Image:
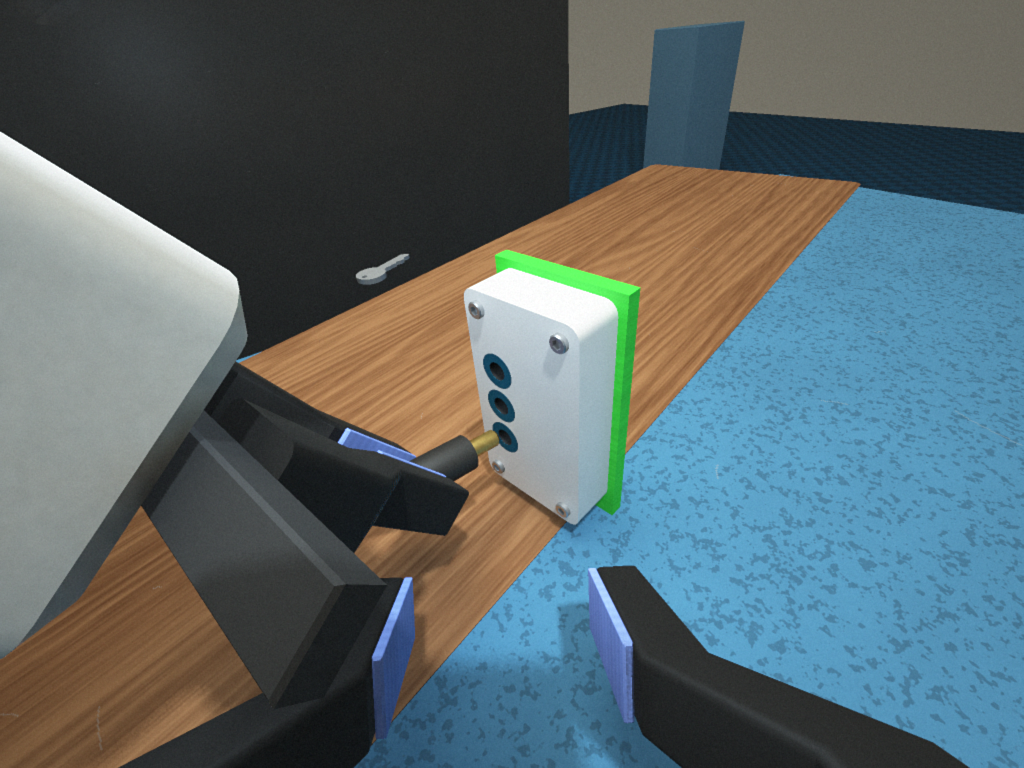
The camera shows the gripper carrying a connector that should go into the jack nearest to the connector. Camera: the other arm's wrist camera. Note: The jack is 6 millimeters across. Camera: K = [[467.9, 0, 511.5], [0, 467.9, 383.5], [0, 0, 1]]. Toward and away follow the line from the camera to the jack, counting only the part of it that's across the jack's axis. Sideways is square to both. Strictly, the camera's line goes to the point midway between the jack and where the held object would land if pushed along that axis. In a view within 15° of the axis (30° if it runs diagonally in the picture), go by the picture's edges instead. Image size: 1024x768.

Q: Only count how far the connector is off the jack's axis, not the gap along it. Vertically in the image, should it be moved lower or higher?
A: Lower

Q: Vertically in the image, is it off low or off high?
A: High

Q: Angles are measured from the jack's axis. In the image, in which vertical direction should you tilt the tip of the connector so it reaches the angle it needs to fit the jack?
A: Up

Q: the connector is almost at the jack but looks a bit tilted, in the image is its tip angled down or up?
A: its tip is angled down.

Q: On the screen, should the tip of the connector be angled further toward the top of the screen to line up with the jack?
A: Yes

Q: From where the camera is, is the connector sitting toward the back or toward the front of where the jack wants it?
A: front

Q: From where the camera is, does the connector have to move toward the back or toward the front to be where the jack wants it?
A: back

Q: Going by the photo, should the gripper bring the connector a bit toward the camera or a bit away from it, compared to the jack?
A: A bit away from the camera, 2.5 mm.
